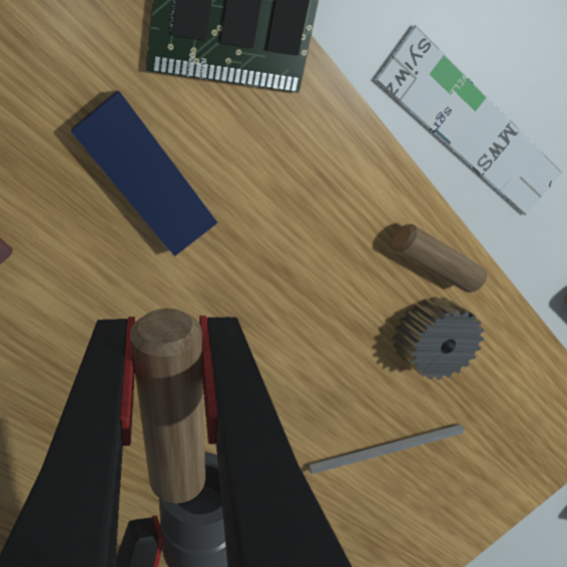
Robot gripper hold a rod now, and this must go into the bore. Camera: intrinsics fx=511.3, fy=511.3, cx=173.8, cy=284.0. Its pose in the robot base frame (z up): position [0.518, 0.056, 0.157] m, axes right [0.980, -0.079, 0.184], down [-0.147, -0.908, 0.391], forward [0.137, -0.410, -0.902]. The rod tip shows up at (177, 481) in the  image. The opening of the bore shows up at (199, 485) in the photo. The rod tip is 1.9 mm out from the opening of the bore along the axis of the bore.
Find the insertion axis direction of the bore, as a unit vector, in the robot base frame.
[-0.02, -0.98, -0.20]
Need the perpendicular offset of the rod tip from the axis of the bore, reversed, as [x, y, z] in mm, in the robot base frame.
[4.2, -0.2, 0.5]
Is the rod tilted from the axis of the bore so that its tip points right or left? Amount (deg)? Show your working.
Tip at (177, 481)
30 mm back along its center line: (168, 370)
If it were straight, that would be at (174, 369)
The difference has a component of 6.2 px left
At about 6.22 px/mm, that's 6.2 / 6.22 = 1.0 mm
Its rear end leans asin(1.0 / 30) = 2° that way, so its tip points right
Answer: right, 2°
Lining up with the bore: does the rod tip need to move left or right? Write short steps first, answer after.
Tip at (177, 481), bore at (199, 485)
Gap along the axis ≈ 1.9 mm
Pushed straight in, it lands at (177, 487)
Its miss has a component of 21.7 px left
Scale that way ≈ 5.09 px/mm
Offset = 21.7 / 5.09 = 4.3 mm
Answer: right
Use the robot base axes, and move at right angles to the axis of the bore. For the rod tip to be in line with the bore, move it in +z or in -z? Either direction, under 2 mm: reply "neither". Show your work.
Move right ≈ 4.3 mm, along [0.98, -0.07, 0.21]
Move away from the camera ≈ 0.4 mm, along [0.22, 0.19, -0.96]
z: 4.3 × 0.21 + 0.4 × -0.96 = 0.5 mm
Answer: neither
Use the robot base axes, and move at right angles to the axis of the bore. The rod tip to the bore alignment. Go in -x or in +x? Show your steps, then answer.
Move right ≈ 4.3 mm, along [0.98, -0.07, 0.21]
Move away from the camera ≈ 0.4 mm, along [0.22, 0.19, -0.96]
x: 4.3 × 0.98 + 0.4 × 0.22 = 4.3 mm
Answer: +x
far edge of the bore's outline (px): (198, 461)
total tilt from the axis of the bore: 2°
